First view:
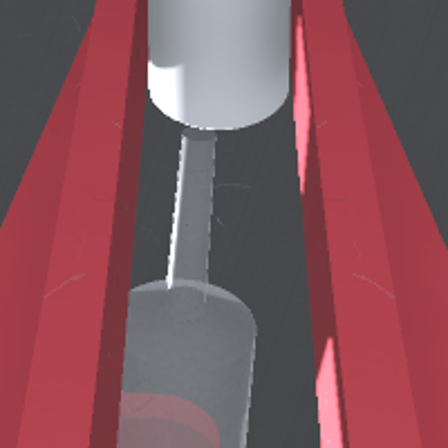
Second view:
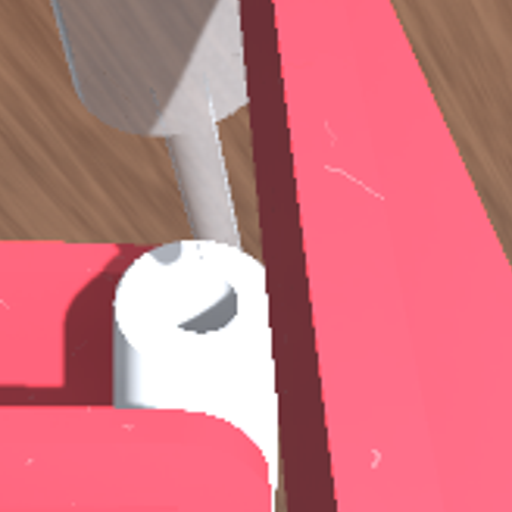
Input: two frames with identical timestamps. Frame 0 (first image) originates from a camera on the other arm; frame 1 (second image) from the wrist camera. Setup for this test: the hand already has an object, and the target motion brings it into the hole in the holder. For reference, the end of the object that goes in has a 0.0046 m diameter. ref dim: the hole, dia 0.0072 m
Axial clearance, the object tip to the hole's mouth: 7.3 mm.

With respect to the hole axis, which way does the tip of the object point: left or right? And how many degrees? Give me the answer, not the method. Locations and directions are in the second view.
Right, 11°
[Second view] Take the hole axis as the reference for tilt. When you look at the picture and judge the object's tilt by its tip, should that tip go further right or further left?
The tip should go further left.
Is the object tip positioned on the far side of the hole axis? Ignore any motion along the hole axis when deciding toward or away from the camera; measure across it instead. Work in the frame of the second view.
No
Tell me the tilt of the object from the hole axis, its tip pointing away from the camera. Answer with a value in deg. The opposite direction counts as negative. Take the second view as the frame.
6
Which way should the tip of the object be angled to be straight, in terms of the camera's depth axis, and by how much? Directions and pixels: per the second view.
Toward the camera, 6°
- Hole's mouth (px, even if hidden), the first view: (219, 86)
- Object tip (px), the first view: (199, 133)
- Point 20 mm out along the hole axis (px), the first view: (219, 235)
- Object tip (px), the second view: (220, 254)
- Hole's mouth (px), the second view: (199, 301)
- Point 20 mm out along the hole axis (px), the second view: (204, 116)
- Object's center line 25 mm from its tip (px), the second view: (167, 34)
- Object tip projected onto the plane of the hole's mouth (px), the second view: (218, 320)
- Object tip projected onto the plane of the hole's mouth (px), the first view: (199, 77)
